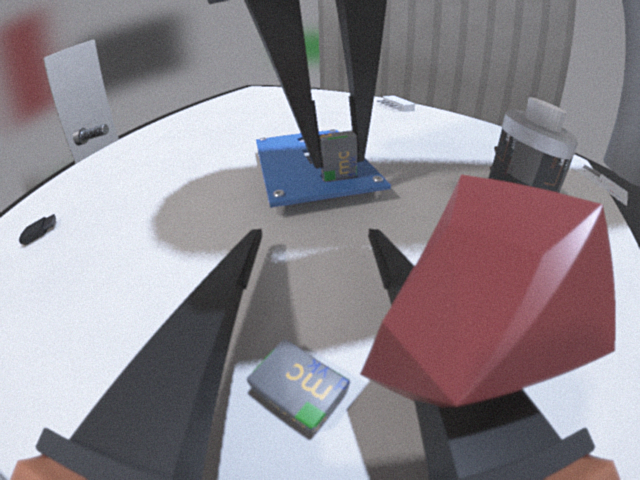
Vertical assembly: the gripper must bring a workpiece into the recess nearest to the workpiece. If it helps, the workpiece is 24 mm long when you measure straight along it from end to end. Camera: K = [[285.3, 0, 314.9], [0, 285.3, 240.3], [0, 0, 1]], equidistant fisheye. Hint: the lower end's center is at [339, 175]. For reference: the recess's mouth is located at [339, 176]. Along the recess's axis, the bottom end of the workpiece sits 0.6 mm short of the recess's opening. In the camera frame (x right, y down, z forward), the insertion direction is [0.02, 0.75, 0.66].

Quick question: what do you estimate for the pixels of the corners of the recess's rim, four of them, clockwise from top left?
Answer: [319, 174], [353, 170], [359, 177], [324, 182]
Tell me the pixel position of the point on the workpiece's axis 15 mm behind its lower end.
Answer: [338, 150]
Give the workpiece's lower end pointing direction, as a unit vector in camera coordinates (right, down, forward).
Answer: [0.08, 0.74, 0.67]
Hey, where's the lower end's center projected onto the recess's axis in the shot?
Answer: [339, 175]
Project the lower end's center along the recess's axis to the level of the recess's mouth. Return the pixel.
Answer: [339, 176]
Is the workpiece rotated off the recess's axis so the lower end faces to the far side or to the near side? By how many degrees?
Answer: Far side, 1 degree
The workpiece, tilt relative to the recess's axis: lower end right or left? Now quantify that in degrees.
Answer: Right, 3 degrees
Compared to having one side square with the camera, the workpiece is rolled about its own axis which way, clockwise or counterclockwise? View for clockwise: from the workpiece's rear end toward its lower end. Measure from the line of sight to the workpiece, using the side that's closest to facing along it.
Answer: Counterclockwise
